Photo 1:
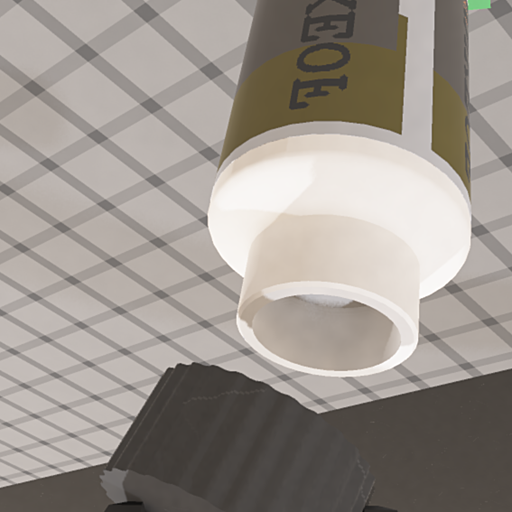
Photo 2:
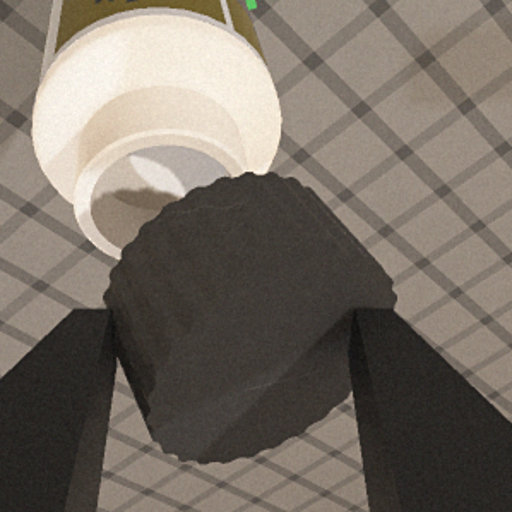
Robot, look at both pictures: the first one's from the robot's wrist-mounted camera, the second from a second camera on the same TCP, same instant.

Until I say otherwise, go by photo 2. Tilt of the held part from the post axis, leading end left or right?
Left

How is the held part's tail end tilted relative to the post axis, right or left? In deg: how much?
Right, 18°

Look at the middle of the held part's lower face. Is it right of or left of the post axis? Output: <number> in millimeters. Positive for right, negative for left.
+7

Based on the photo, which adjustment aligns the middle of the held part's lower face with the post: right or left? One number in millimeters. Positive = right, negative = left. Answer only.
-7
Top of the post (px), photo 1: (325, 335)
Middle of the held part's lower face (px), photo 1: (264, 435)
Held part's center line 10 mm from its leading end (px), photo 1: (231, 499)
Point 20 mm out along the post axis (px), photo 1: (311, 462)
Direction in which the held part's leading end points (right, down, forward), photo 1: [0.45, -0.69, 0.57]
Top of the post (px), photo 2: (164, 204)
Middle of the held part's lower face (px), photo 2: (222, 275)
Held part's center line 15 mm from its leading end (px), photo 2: (275, 358)
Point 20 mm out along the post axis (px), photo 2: (172, 304)
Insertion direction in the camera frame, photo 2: [-0.13, -0.56, 0.82]
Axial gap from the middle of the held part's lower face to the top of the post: 17 mm
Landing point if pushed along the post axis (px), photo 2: (210, 195)
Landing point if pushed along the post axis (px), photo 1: (279, 332)
